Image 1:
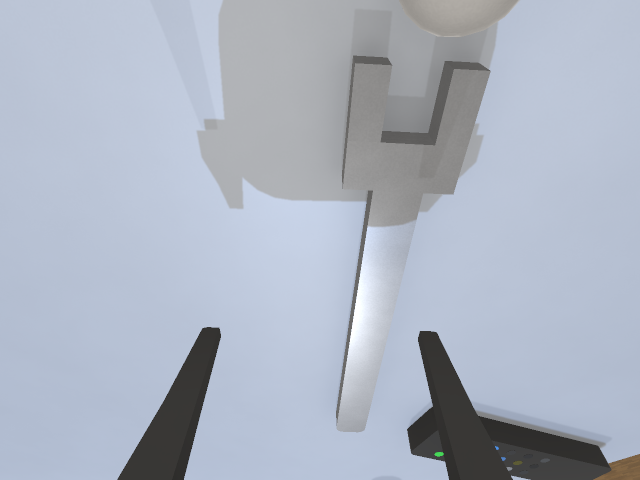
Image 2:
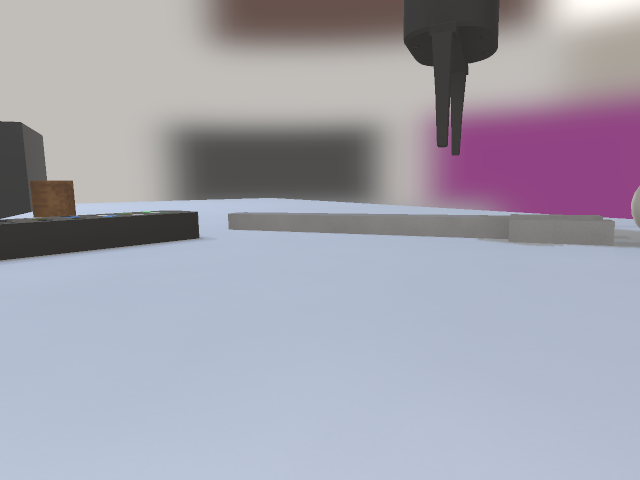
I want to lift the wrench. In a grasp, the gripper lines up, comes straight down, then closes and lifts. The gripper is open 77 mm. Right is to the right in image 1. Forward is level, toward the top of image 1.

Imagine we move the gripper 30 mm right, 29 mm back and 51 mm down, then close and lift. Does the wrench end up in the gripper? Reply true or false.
true

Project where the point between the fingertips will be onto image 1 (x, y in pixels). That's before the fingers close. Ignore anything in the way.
[375, 293]

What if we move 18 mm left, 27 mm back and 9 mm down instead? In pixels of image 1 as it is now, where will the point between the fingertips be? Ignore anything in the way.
[280, 355]
